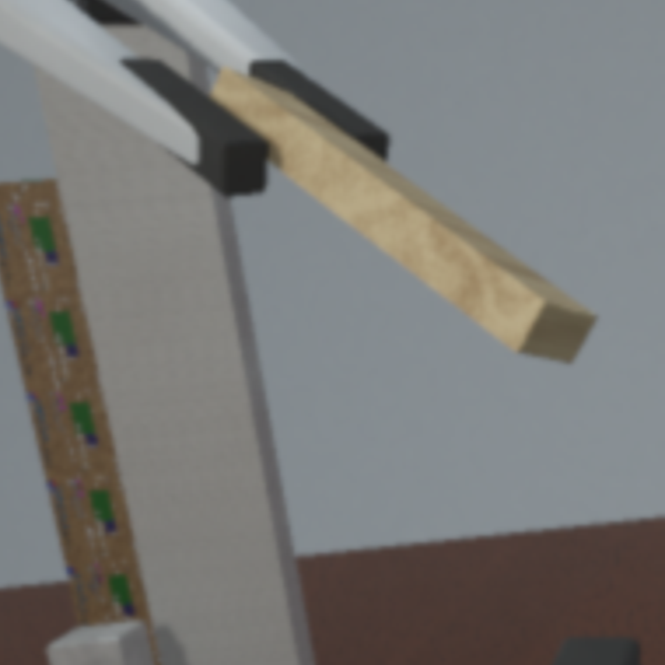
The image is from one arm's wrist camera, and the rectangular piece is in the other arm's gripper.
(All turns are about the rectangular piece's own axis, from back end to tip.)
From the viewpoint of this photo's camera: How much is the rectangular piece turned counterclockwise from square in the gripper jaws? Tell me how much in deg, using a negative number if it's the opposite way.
-22
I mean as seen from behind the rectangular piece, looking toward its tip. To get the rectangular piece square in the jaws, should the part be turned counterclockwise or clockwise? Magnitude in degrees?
22° clockwise
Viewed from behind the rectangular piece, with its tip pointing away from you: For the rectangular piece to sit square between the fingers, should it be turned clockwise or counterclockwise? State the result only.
Clockwise
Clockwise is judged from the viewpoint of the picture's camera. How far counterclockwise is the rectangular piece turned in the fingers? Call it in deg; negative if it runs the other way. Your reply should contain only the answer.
-22
